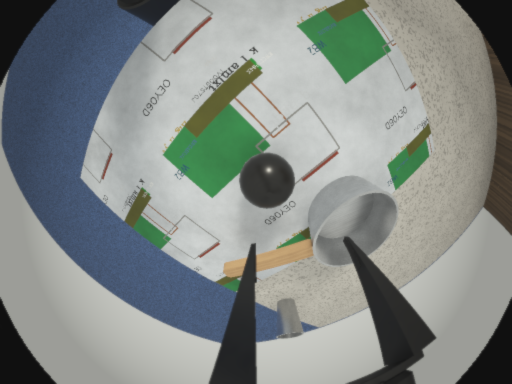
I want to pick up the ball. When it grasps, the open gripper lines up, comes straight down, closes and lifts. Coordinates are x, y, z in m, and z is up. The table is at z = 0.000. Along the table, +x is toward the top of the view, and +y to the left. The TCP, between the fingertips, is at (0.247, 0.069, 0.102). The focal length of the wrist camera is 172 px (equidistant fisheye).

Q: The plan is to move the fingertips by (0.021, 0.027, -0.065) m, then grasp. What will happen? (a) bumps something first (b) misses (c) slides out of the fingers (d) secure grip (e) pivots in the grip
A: d

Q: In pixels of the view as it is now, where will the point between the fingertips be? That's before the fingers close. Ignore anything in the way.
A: (266, 185)
